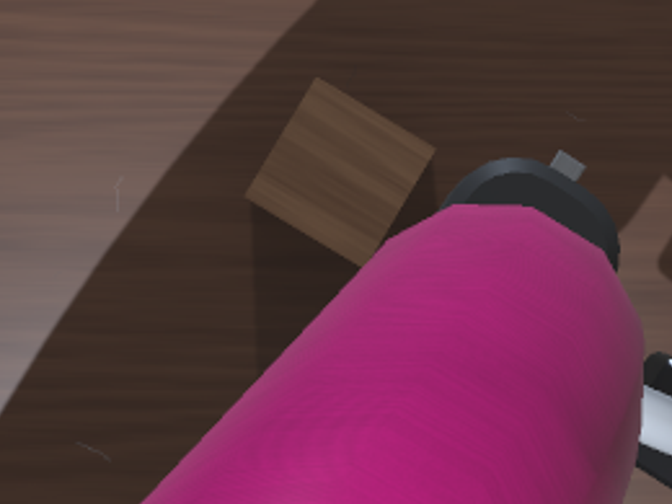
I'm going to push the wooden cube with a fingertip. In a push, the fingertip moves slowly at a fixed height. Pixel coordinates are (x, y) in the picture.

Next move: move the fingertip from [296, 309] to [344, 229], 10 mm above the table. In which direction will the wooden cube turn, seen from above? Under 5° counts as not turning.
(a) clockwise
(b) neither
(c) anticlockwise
c
